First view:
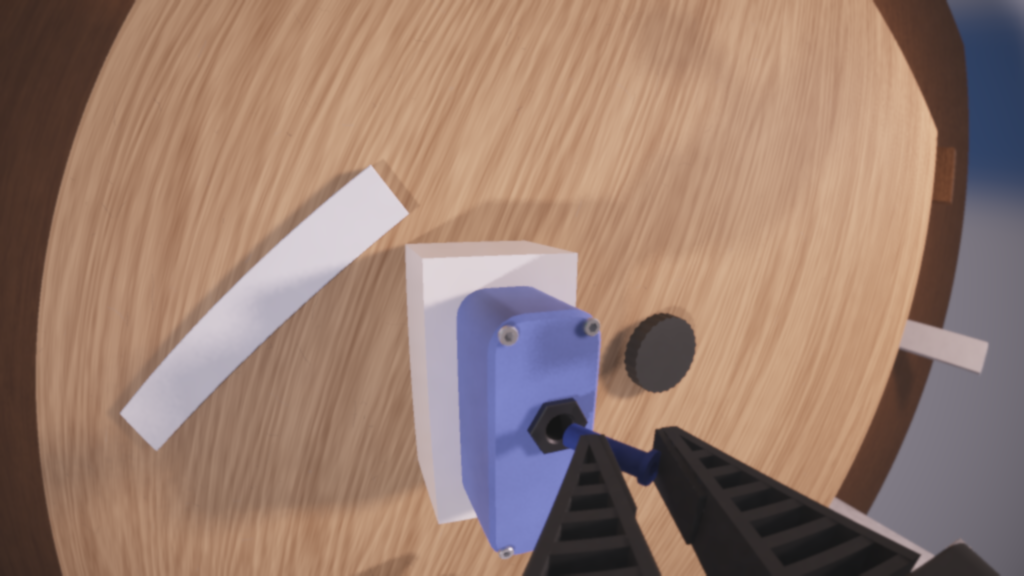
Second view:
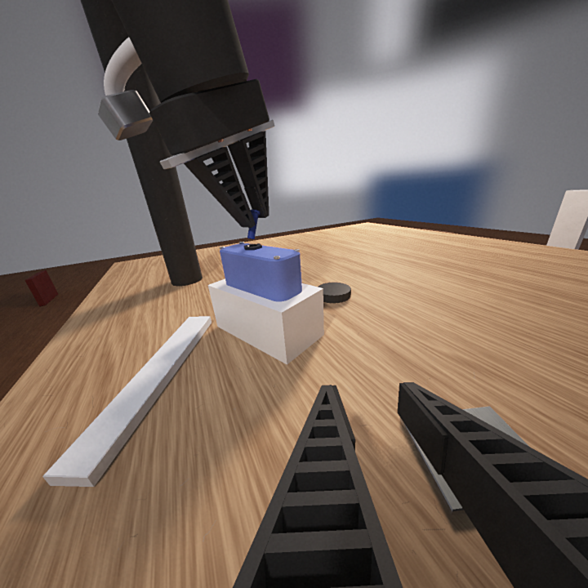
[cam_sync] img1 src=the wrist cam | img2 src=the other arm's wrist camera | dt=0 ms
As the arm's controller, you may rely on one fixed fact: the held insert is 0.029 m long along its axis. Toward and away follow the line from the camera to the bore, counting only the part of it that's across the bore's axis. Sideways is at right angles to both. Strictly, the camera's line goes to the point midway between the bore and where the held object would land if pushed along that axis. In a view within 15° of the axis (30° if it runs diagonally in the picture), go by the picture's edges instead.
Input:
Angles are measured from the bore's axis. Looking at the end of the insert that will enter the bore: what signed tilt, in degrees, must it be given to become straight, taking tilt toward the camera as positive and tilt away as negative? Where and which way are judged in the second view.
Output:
-15.6°
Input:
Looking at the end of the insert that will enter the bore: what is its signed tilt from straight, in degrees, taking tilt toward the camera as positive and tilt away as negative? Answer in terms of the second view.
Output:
15.6°
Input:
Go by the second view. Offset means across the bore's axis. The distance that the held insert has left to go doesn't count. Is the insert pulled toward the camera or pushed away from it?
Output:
pushed
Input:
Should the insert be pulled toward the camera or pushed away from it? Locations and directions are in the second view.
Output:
pulled
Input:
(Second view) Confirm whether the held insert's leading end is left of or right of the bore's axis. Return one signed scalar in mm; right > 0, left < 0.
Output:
-1
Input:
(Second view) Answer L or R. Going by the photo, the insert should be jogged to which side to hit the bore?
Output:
R
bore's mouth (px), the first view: [560, 428]
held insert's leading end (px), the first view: [570, 435]
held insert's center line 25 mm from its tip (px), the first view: [639, 463]
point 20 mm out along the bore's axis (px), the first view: [590, 459]
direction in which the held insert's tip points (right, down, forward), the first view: [-0.68, -0.12, 0.72]
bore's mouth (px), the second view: [252, 245]
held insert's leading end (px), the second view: [250, 238]
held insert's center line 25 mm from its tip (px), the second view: [254, 215]
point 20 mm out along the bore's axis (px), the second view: [250, 226]
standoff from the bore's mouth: 7 mm
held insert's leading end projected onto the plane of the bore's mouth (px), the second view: [251, 245]
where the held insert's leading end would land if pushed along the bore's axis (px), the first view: [560, 424]
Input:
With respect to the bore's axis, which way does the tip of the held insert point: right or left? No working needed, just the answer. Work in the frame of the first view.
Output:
left
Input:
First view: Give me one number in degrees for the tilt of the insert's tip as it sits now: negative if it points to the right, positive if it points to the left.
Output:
+18.3°
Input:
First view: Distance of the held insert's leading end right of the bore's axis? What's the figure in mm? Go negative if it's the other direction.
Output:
1
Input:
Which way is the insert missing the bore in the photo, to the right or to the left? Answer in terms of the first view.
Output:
It's missing it to the right.
